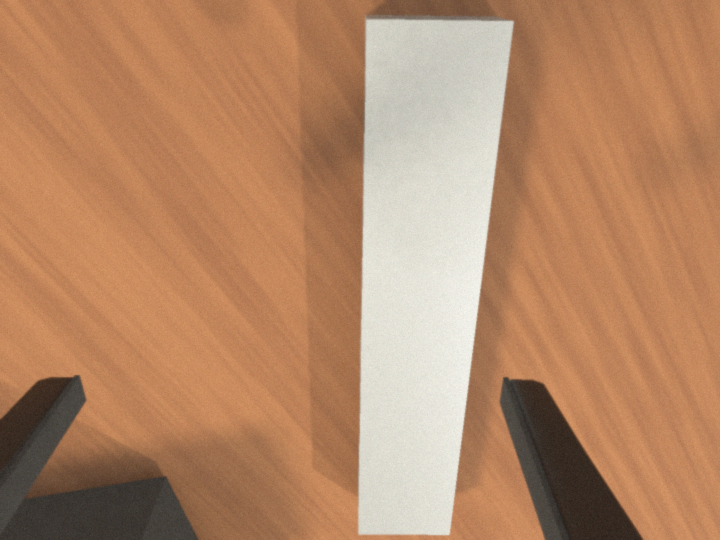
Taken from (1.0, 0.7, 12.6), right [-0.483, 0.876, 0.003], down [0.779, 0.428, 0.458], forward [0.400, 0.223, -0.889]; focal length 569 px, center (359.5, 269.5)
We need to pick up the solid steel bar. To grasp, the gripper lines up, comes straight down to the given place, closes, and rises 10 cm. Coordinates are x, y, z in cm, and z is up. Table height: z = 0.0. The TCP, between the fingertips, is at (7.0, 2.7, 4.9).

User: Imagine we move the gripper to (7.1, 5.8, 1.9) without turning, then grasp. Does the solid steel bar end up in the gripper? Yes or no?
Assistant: No

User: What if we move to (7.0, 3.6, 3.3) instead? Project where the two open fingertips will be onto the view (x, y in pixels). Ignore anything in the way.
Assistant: (161, 350) and (517, 352)
